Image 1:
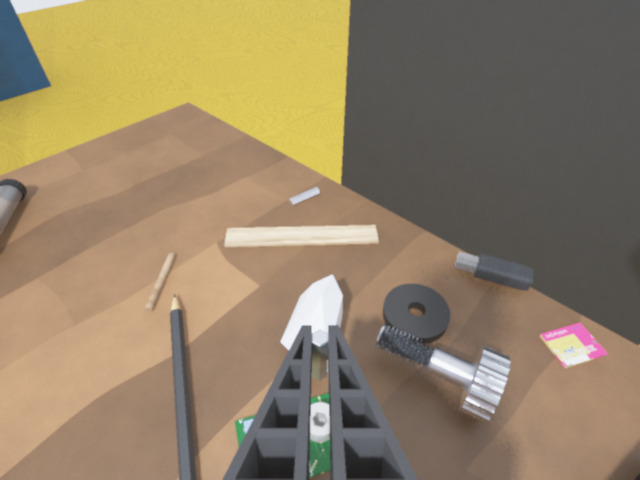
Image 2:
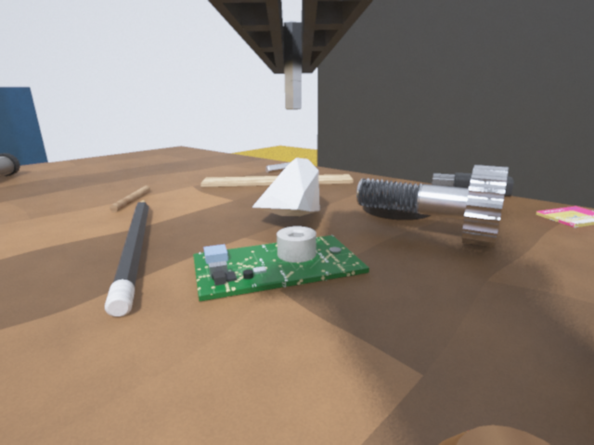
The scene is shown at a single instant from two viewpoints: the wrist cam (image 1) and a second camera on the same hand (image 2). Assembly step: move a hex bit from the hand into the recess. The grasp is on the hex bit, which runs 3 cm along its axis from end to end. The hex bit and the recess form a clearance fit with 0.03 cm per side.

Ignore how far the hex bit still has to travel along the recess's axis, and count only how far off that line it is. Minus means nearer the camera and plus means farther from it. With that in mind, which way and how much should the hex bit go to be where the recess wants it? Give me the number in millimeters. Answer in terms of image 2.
+0.9 mm

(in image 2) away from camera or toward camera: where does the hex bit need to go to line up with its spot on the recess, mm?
away from camera, 0.9 mm

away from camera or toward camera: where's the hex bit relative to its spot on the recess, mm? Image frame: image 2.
toward camera, 0.9 mm
